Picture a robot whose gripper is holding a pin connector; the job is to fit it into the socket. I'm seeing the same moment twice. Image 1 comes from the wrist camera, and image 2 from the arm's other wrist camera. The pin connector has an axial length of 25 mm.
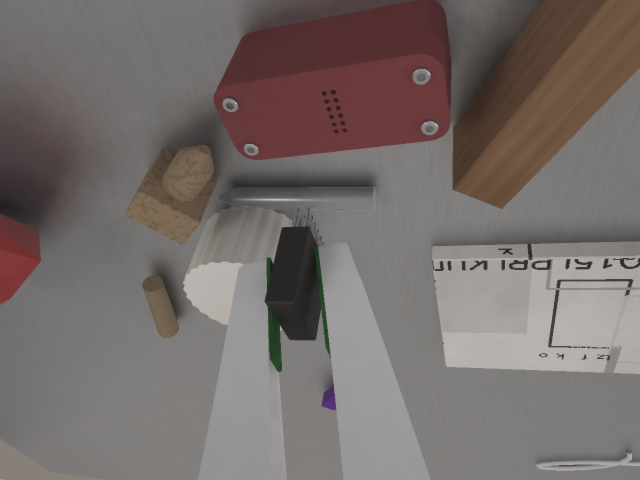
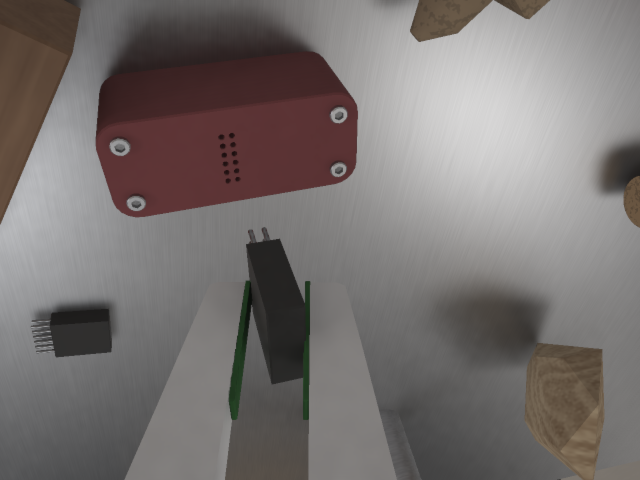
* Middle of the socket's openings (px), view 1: [334, 112]
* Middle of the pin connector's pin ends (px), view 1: [310, 226]
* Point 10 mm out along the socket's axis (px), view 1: [329, 136]
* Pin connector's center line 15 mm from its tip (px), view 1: [299, 282]
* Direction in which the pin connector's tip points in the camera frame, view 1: [0.15, -0.81, 0.57]
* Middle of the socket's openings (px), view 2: [230, 159]
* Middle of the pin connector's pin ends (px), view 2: [259, 257]
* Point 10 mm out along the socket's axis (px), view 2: [236, 180]
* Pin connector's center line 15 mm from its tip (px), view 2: [275, 308]
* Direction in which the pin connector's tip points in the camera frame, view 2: [-0.27, -0.55, 0.79]
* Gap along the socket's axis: 40.5 mm
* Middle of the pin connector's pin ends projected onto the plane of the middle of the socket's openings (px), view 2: [229, 153]
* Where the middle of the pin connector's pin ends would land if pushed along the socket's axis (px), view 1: [335, 117]
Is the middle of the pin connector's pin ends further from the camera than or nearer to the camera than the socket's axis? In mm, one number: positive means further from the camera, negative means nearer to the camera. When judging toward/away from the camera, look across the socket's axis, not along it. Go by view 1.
1.5
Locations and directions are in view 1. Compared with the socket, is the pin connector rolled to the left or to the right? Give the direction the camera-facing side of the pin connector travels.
Right
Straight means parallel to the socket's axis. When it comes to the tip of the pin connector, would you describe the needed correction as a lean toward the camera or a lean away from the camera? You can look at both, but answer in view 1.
Away
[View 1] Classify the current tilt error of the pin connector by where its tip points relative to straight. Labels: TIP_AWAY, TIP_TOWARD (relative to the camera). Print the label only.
TIP_TOWARD
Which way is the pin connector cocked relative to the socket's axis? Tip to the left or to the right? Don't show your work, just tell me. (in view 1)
Left
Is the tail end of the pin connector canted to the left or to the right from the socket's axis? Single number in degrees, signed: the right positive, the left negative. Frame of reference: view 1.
2
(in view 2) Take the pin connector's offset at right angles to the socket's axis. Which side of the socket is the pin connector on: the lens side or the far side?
the lens side
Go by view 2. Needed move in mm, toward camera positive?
-1.6 mm
